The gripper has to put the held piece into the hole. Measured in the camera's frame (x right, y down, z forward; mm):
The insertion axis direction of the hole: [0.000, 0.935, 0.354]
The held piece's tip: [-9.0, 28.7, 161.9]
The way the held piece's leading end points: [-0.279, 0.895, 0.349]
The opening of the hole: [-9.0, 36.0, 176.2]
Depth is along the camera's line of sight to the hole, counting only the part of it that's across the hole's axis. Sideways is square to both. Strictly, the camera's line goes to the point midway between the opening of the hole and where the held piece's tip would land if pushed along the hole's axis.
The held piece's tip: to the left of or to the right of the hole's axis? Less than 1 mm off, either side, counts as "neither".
neither
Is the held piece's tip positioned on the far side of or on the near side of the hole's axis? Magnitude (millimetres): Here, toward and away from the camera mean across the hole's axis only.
Near side, 10.8 mm
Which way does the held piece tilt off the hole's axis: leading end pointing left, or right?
Left
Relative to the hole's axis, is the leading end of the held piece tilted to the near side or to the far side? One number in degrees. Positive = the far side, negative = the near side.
1.6
